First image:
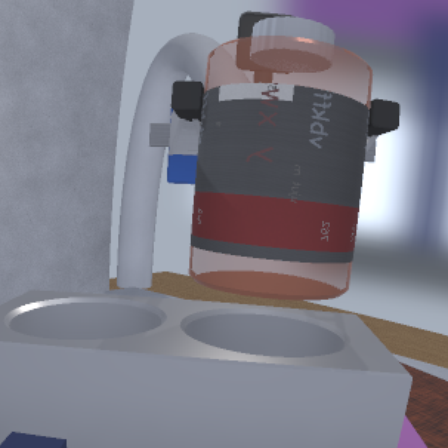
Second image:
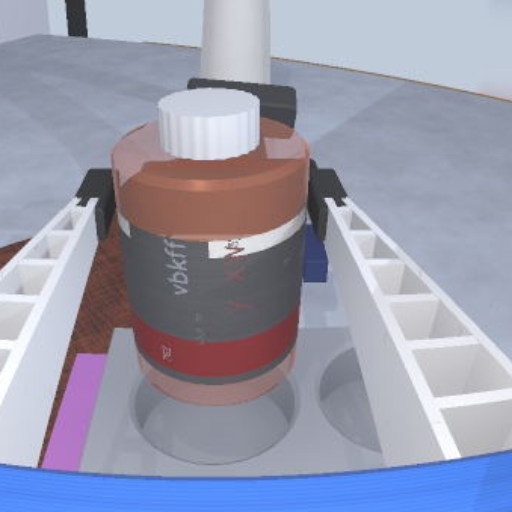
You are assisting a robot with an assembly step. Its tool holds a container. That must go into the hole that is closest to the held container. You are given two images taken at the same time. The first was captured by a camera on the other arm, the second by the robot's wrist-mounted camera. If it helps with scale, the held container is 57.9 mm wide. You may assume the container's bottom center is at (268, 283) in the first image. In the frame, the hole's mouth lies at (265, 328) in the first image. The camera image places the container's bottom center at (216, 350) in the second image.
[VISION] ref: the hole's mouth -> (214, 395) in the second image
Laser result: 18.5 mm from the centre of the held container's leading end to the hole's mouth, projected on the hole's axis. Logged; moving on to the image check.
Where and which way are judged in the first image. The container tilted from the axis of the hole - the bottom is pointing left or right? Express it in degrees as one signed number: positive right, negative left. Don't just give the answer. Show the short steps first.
Bottom at (268, 283)
50 mm back along its center line: (282, 144)
If it were straight, that would be at (282, 144)
The difference has a component of 0.1 px right
At about 2.87 px/mm, that's 0.1 / 2.87 = 0.0 mm
Its top leans asin(0.0 / 50) = 0° that way
Answer: 0
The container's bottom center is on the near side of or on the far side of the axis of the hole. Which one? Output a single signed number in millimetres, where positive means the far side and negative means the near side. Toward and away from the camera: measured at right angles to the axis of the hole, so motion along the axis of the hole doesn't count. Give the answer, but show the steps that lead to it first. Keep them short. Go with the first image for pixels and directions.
The first image: bottom at (268, 283), hole at (265, 328)
The second image: bottom at (216, 350), hole at (214, 395)
Let g be the gap along the axis, d the offset away from the first image's camera, and s the offset to the right in the first image
s ≈ -0.7 mm
In the first image it looks 16.4 mm out along the axis: 0.96 g + 0.26 d = 16.4
In the second image it looks 16.6 mm out along the axis: 0.67 g - 0.74 d + 0.09 s = 16.6
Solving: g = 18.6 mm, d = -5.7 mm
Answer: -5.7
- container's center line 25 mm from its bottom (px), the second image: (214, 297)
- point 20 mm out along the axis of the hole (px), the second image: (213, 358)
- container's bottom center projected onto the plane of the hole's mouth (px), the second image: (217, 385)
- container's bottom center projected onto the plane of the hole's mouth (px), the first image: (263, 332)
